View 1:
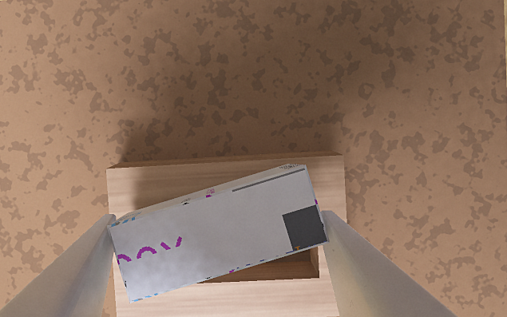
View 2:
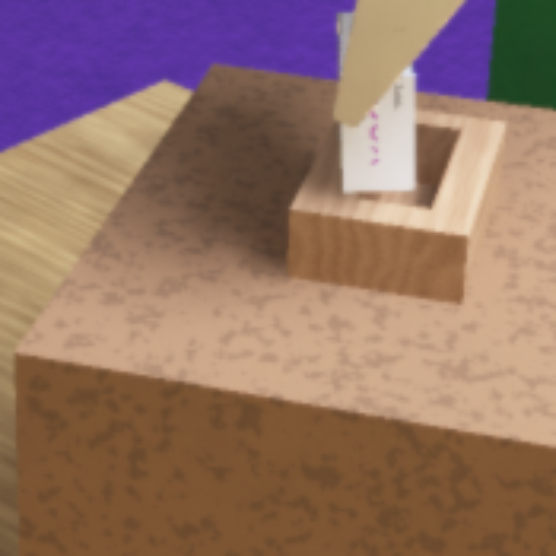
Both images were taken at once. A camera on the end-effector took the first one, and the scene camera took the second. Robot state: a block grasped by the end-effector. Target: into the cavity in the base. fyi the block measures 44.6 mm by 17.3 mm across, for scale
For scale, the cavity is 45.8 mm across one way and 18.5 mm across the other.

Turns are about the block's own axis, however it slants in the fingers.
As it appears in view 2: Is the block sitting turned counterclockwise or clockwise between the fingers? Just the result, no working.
Counterclockwise

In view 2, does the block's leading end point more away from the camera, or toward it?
Away

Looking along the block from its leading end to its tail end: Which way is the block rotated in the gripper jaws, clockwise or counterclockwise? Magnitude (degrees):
Clockwise, 16°

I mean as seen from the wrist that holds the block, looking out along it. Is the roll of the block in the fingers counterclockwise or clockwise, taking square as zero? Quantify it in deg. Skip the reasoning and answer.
Counterclockwise, 16°

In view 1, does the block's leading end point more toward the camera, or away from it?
Away
